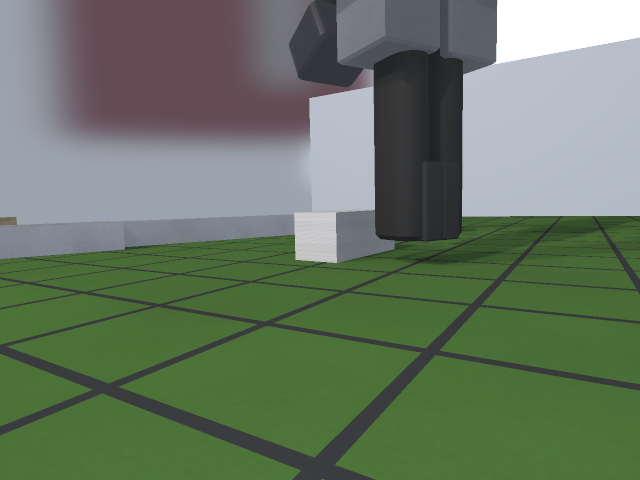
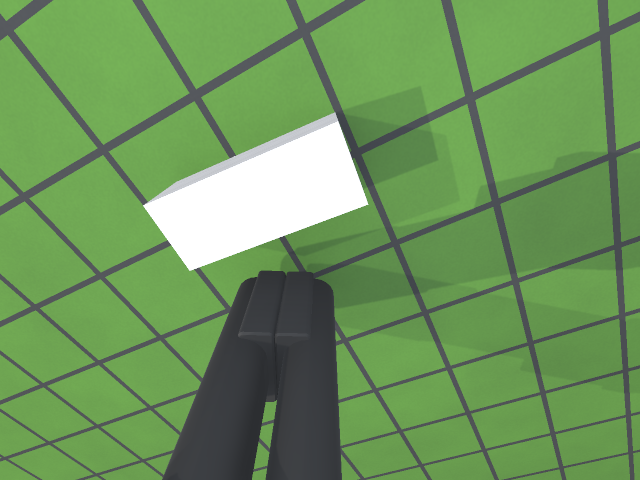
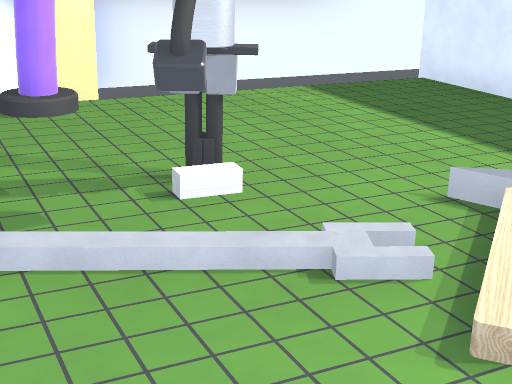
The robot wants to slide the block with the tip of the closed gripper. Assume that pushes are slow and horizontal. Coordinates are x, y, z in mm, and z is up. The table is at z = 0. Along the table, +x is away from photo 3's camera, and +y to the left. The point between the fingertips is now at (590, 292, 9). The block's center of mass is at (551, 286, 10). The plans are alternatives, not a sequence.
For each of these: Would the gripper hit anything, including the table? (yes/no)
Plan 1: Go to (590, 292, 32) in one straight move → no
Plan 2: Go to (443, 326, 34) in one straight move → yes
